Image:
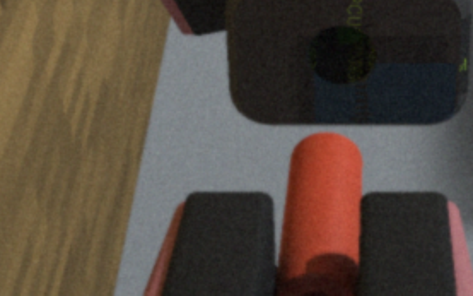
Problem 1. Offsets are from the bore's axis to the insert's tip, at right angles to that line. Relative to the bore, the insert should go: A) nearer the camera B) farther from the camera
A

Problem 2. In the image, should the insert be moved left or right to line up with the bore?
Right

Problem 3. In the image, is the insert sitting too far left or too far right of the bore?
Left

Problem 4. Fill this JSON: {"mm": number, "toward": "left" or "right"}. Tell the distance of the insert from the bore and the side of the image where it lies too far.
{"mm": 1.2, "toward": "left"}
